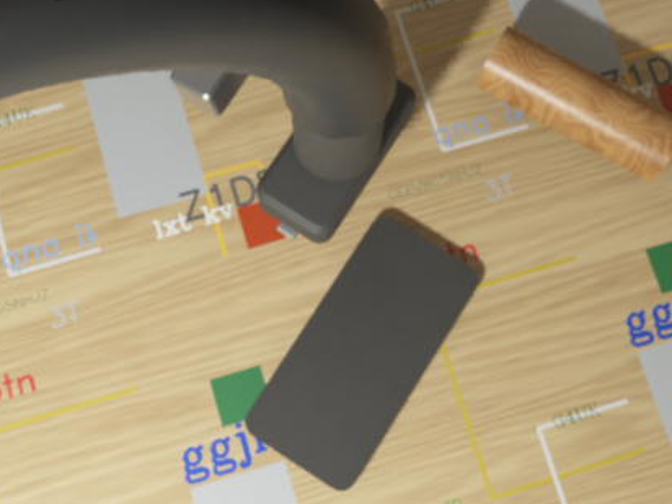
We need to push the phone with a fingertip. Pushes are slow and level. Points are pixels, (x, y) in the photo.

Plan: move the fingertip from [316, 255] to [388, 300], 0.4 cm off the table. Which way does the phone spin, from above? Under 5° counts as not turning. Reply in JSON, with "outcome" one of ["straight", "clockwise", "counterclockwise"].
{"outcome": "clockwise"}
